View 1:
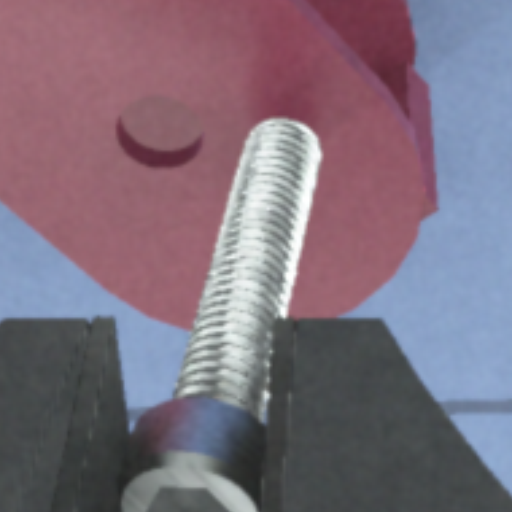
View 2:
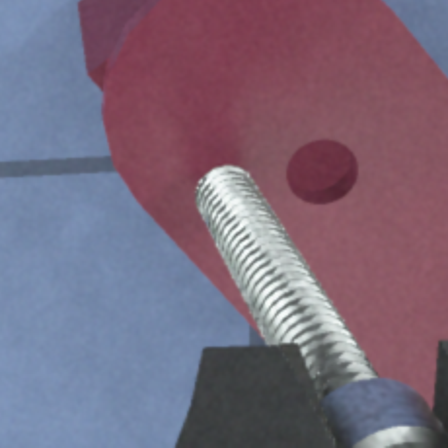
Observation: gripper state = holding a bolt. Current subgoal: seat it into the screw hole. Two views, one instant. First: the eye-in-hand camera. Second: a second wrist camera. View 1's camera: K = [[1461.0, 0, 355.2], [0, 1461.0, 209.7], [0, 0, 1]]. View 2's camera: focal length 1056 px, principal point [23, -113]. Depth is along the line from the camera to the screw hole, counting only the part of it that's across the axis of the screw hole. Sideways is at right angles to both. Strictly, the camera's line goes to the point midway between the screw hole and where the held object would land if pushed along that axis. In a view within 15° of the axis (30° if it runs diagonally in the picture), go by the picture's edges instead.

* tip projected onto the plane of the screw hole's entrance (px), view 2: [219, 178]
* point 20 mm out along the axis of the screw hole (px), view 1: [121, 336]
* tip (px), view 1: [284, 147]
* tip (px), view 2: [224, 192]
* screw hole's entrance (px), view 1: [160, 133]
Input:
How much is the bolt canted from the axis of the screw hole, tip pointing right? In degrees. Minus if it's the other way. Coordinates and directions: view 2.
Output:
-6
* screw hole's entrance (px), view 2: [322, 172]
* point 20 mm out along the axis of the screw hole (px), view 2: [409, 336]
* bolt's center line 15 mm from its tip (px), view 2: [291, 309]
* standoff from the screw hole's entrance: 2 mm
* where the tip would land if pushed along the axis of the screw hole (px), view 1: [285, 128]
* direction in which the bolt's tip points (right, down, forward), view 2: [-0.11, -0.23, 0.97]
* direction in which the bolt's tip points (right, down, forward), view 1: [0.11, -0.61, 0.78]
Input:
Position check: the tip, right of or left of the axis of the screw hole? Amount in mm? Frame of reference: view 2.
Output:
8 mm left
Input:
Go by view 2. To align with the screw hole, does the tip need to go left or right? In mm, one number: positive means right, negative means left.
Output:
8
